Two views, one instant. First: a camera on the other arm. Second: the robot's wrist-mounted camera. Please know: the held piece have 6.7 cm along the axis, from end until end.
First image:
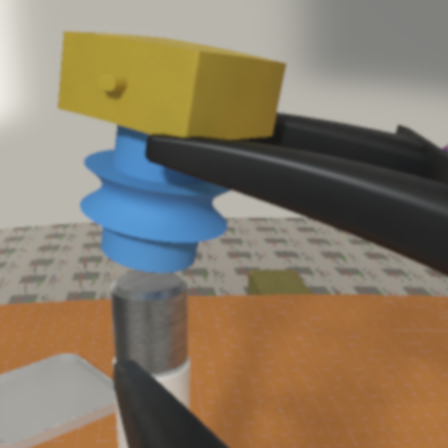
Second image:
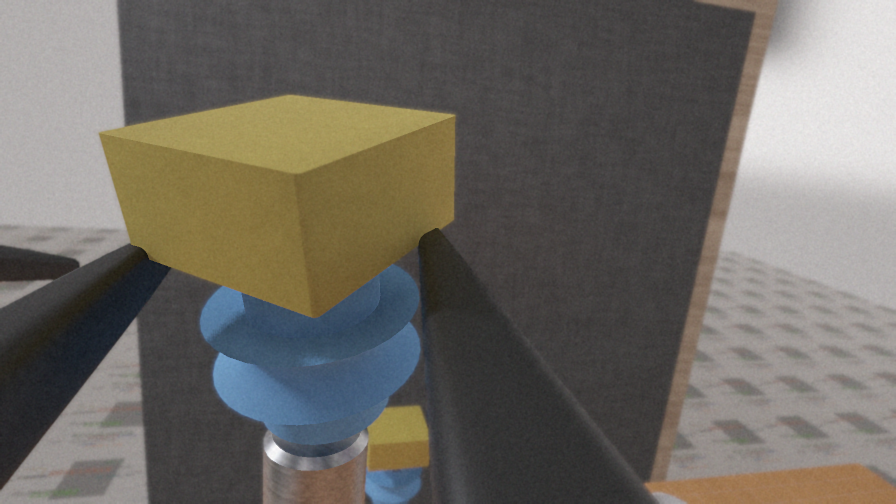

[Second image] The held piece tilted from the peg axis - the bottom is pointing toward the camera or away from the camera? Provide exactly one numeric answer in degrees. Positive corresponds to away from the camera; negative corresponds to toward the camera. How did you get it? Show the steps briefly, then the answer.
If it were straight, the held piece would be seen about 59° from end-on
It's seen about 49° from end-on
Its rear end leans 59 - 49 = 10° toward the camera, so its bottom points away from the camera
=> 10

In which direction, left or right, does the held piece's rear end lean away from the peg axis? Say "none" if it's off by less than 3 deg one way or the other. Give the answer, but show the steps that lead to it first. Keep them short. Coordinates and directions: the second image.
Bottom at [326, 396]
50 mm back along its center line: [303, 207]
If it were straight, that would be at [334, 196]
The difference has a component of 30.1 px left
At about 4.86 px/mm, that's 30.1 / 4.86 = 6.2 mm
Its rear end leans asin(6.2 / 50) = 7° that way, so its bottom points right
=> left
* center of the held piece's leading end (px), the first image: [148, 251]
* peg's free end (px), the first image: [148, 280]
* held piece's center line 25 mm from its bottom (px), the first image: [159, 178]
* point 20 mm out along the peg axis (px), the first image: [146, 221]
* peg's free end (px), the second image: [317, 429]
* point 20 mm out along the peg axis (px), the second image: [320, 356]
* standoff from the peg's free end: 9.3 mm
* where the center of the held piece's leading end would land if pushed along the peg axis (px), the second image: [325, 429]
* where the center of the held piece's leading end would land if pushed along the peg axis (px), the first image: [149, 278]
